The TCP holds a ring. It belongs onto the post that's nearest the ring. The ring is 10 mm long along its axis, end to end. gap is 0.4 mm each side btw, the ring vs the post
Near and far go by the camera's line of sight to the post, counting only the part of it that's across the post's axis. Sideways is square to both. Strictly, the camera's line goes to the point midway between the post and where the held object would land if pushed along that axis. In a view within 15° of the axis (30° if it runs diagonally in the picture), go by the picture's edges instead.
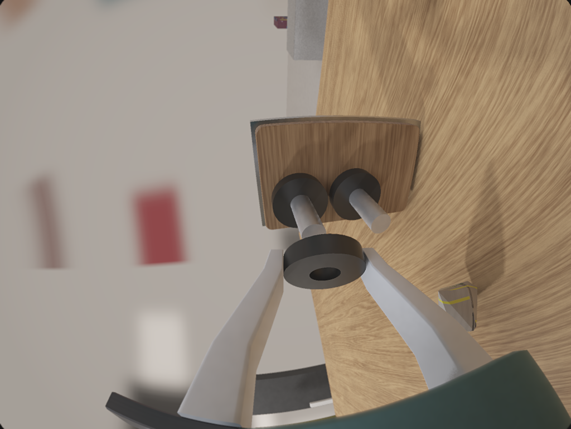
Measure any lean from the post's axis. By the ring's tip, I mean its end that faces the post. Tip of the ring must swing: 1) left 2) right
1
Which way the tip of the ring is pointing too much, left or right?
It points too much to the right.
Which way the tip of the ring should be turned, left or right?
It should be turned to the left.
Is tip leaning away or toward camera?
toward
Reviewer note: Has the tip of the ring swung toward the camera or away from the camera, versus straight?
The tip has swung 14° toward the camera.
